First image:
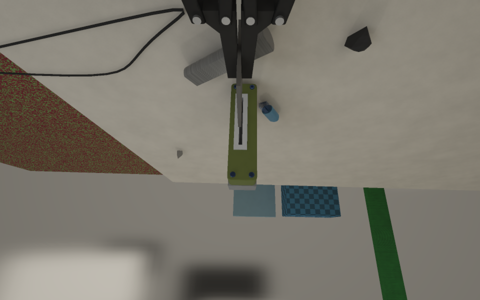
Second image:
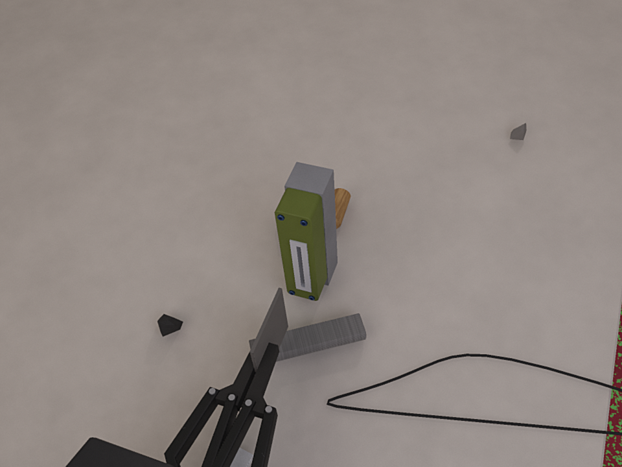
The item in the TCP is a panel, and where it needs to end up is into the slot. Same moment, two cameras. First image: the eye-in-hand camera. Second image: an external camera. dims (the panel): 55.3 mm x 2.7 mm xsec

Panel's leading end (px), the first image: (240, 99)
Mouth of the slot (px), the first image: (240, 120)
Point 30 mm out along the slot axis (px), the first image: (240, 104)
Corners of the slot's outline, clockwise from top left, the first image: (239, 97), (243, 97), (242, 144), (238, 144)
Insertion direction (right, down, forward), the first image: [0.01, 0.35, 0.94]
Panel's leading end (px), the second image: (283, 307)
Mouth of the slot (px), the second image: (300, 267)
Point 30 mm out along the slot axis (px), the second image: (287, 297)
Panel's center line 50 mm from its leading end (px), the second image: (259, 363)
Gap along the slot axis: 39.4 mm
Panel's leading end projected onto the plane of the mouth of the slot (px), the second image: (301, 267)
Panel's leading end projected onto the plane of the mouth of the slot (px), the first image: (240, 120)
